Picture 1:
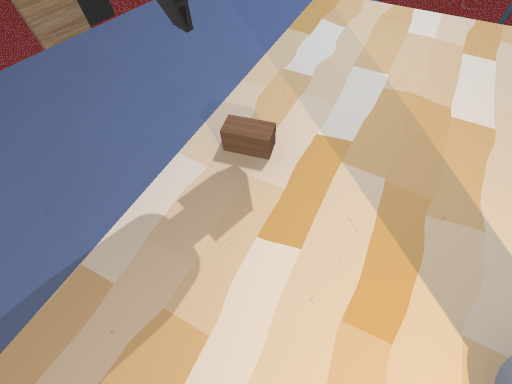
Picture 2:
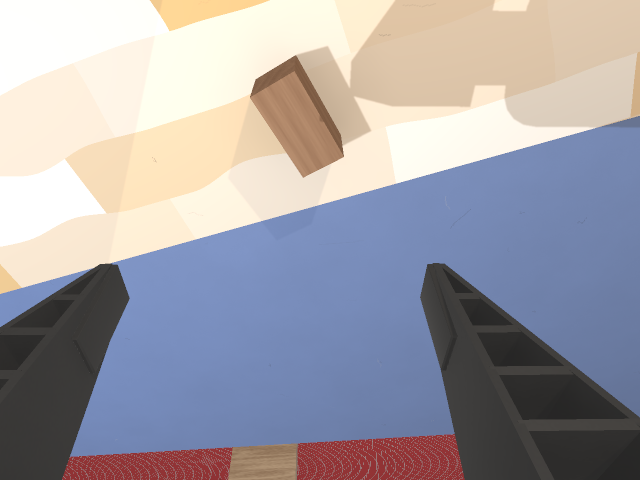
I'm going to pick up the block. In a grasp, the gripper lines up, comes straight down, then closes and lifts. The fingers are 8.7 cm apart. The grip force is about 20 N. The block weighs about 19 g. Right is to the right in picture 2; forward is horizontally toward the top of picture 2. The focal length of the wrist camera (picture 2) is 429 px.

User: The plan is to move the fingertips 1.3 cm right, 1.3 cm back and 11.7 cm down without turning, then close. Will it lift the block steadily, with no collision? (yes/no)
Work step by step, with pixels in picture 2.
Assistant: Open fingertips: (232, 146) and (397, 147)
Their height above the table: 1.4 cm
Way in: clear.
The fingers overlap it by 1.3 cm from their tips.
Width at the pads: 3.1 cm
Once gripped, the pads press on it about 10° from head-on.
Weight: about 19 g
Center of mass: (299, 118), 1.7 cm horizontally from the middle of where it's gripped
The pads can hold that.
Answer: yes

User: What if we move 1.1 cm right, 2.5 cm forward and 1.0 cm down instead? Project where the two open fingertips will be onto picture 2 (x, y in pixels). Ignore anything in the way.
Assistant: (151, 186) and (468, 187)

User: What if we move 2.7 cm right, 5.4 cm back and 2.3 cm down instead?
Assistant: (246, 339) and (457, 337)

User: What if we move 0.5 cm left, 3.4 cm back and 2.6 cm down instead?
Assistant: (158, 299) and (382, 298)

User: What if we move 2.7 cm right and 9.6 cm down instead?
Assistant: (252, 140) and (437, 141)

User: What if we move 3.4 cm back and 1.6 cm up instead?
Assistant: (137, 395) and (418, 393)

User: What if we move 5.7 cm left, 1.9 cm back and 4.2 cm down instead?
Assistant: (28, 244) and (251, 244)
